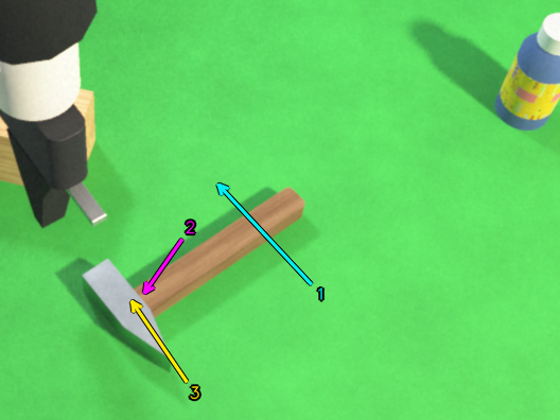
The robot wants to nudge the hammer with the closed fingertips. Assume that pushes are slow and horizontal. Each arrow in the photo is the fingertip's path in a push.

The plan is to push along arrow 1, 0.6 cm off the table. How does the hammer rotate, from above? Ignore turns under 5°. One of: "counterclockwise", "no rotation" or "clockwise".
counterclockwise
